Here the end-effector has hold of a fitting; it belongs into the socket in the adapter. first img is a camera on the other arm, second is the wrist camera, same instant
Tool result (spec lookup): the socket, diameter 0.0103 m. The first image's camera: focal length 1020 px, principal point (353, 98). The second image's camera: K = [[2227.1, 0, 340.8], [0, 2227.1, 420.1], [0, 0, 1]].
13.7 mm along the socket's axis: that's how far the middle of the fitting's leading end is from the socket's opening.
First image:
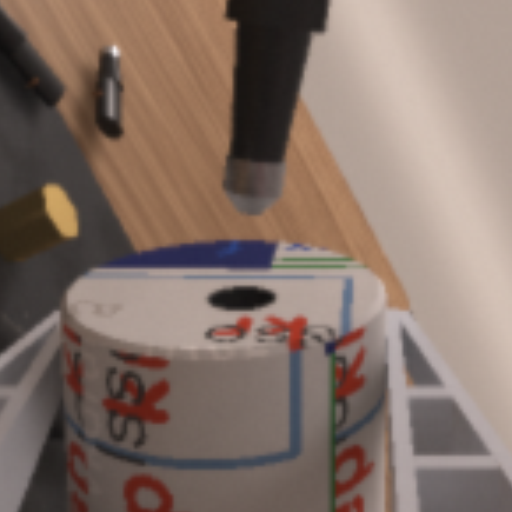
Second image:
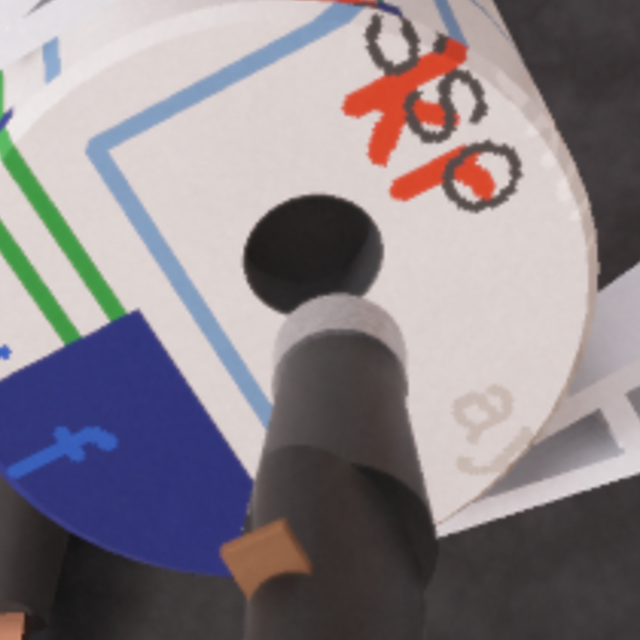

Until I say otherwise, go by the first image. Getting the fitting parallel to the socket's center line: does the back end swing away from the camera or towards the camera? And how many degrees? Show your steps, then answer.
If it were straight, the fitting would be seen about 74° from end-on
It's seen about 78° from end-on
Its back end leans 78 - 74 = 4° away from the camera, so its tip points towards the camera
Answer: 4° towards
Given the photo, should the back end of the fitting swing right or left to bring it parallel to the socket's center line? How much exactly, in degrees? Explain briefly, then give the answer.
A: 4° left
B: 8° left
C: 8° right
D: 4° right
Tip at (249, 212)
30 mm back along its center line: (276, 12)
If it were straight, that would be at (246, 11)
The difference has a component of 30.3 px right
At about 6.89 px/mm, that's 30.3 / 6.89 = 4.4 mm
Its back end leans asin(4.4 / 30) = 8° that way, so its tip points left
Answer: B
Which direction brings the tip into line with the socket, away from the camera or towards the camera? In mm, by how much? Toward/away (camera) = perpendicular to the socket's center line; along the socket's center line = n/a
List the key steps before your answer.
The first image: tip at (249, 212), socket at (241, 298)
The second image: tip at (339, 333), socket at (313, 257)
Let g be the gap along the axis, d the offset away from the first image's camera, and s the offset to the right in the first image
s ≈ 1.3 mm
In the first image it looks 12.5 mm out along the axis: 0.94 g + 0.35 d = 12.5
In the second image it looks 0.4 mm across the axis (right is positive): -0.93 d - 0.36 s = 0.4
Solving: g = 13.6 mm, d = -0.9 mm
Answer: 0.9 mm away
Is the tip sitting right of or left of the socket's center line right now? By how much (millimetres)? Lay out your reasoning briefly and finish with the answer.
Tip at (249, 212), socket at (241, 298)
Gap along the axis ≈ 13.7 mm
Pushed straight in, it lands at (250, 300)
Its miss has a component of 8.8 px right
Scale that way ≈ 6.62 px/mm
Offset = 8.8 / 6.62 = 1.3 mm
Answer: 1.3 mm right
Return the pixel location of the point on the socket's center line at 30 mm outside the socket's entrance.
(238, 104)
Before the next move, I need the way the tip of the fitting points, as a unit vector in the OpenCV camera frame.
[-0.14, 0.99, 0.08]
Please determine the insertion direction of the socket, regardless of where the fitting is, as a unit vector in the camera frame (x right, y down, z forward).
[0.00, 0.99, 0.17]
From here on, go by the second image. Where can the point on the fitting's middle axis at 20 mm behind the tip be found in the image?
(339, 479)
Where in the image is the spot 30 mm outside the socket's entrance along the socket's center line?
(375, 487)
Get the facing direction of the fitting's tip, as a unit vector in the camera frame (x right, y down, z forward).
[0.00, -0.48, 0.88]
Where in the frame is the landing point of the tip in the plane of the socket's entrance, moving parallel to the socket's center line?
(313, 238)
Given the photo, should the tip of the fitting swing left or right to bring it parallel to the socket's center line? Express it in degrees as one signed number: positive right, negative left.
-7
